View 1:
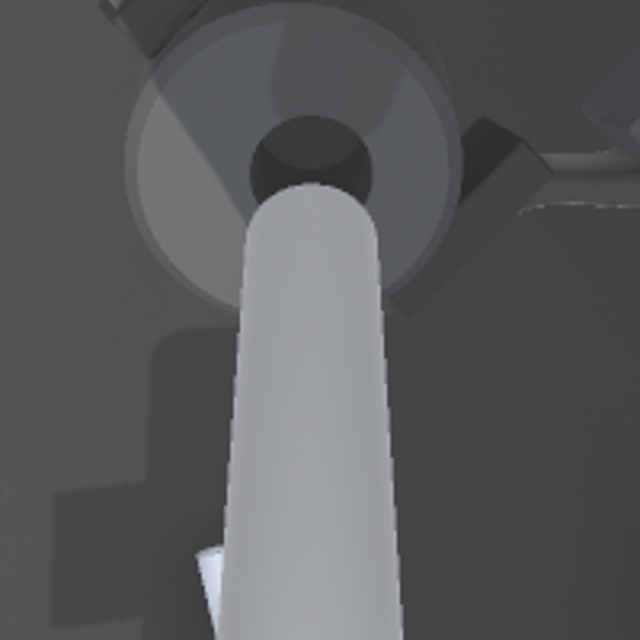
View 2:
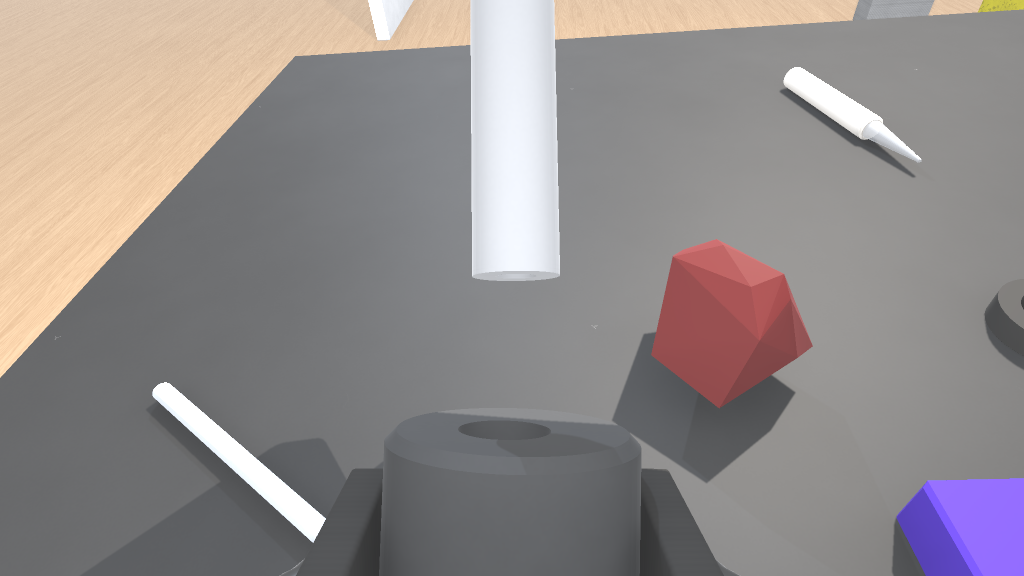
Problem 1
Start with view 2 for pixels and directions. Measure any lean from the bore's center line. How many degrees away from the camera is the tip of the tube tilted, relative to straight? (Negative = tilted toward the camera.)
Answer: -2°

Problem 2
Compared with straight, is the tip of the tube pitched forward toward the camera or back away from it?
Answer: The tip is pitched forward toward the camera.

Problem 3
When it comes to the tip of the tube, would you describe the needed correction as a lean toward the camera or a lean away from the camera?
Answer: Away

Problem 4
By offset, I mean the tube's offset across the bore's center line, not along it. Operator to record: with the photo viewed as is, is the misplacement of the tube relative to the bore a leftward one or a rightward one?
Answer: Rightward

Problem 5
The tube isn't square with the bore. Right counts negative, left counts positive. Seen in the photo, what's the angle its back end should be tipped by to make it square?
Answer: -2°

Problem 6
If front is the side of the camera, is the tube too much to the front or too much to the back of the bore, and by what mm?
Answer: Too much to the front, 1.0 mm.

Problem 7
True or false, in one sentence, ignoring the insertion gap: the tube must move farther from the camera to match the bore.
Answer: True, it must move farther from the camera.
